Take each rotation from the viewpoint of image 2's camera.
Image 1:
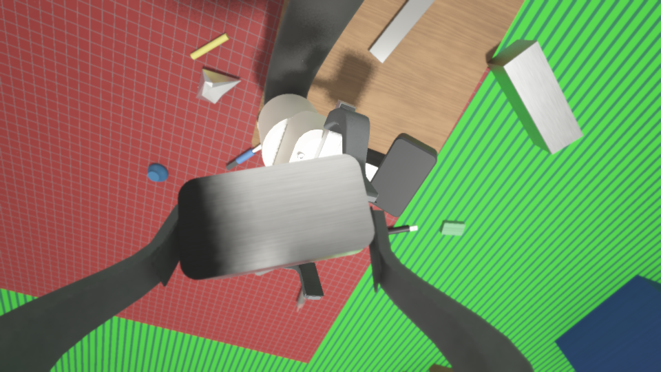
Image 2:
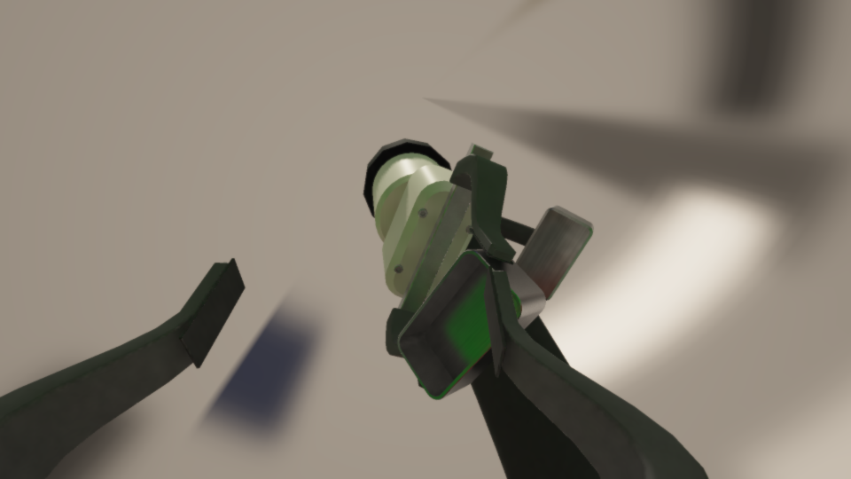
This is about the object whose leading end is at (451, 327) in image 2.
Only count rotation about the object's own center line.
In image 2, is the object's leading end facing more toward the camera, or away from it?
Toward

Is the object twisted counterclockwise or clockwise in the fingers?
Clockwise

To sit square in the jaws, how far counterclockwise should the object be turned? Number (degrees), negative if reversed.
+12
